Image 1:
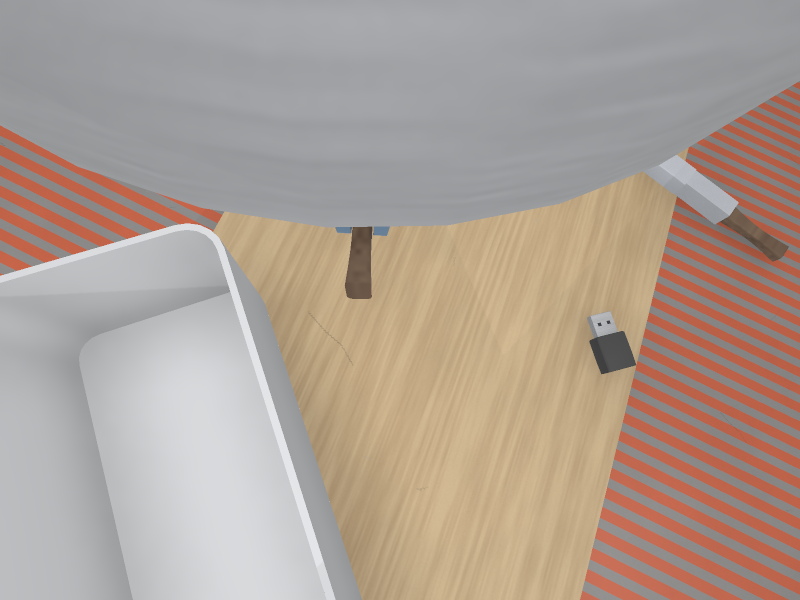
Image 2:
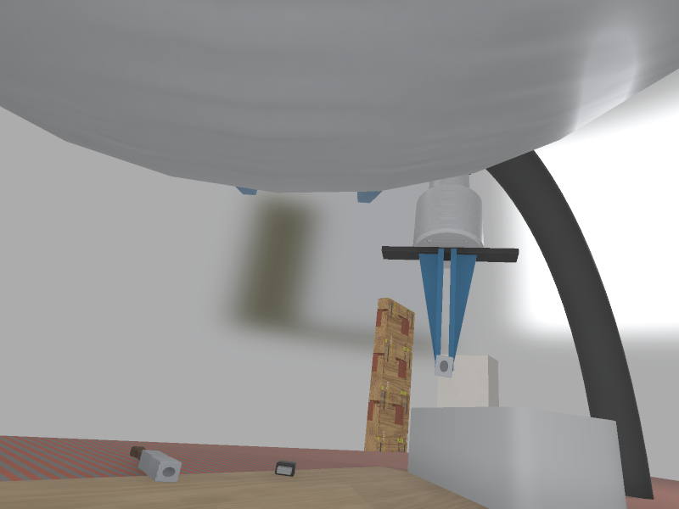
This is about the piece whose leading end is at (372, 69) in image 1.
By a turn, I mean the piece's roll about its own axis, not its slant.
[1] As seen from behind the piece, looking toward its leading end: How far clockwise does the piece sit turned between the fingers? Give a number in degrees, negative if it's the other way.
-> -4.3
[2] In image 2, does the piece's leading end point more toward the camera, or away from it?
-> Toward
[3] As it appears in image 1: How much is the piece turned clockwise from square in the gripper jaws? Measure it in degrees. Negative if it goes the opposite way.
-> -4.3
